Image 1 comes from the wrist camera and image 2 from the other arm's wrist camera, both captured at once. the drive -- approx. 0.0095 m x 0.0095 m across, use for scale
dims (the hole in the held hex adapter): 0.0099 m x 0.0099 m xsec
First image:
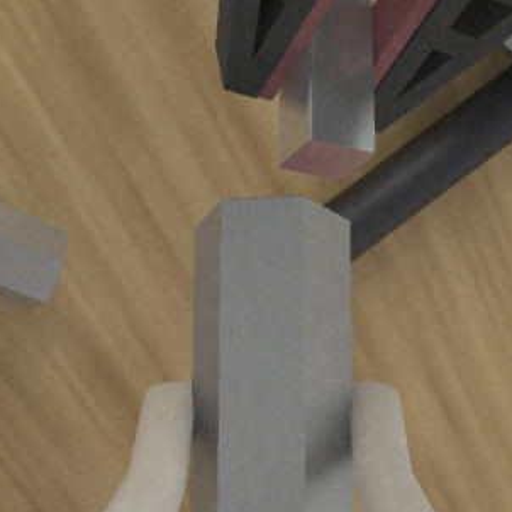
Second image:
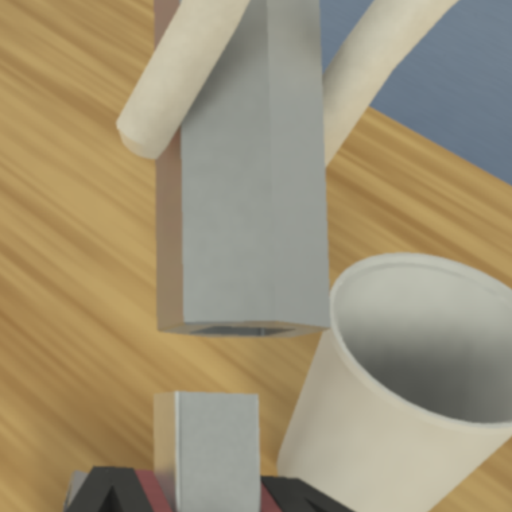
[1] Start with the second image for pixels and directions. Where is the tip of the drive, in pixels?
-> (204, 394)

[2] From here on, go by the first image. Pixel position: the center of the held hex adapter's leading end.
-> (271, 222)

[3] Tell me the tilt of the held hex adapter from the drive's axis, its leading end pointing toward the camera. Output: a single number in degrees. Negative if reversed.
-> 0

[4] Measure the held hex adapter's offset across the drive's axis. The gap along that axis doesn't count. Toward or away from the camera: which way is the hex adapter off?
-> Away from the camera

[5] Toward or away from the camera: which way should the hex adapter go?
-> Toward the camera

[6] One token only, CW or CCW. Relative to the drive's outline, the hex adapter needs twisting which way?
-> CW

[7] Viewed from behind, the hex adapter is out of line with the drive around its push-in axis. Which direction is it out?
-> Counterclockwise

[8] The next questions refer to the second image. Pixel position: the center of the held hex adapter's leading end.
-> (240, 331)

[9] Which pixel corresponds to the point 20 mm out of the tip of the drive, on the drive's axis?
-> (201, 225)

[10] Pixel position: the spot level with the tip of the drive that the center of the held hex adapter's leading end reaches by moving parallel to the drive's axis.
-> (242, 397)

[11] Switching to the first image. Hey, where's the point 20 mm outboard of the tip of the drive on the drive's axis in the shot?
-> (327, 310)

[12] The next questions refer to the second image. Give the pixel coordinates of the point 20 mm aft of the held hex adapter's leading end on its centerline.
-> (237, 170)

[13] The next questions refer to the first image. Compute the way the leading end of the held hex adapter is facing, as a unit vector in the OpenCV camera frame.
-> [0.00, -0.98, 0.21]

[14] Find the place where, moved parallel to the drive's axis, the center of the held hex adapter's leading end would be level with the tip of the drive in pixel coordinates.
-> (271, 164)

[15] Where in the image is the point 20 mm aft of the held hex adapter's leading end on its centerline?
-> (271, 374)

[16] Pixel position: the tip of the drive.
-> (326, 160)

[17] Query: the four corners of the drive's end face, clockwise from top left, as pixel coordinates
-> (277, 168), (310, 139), (377, 153), (341, 180)

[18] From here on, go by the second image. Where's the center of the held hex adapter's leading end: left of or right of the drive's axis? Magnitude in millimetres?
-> 4.2 mm right

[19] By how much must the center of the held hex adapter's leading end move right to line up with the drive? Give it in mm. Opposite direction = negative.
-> -4.2
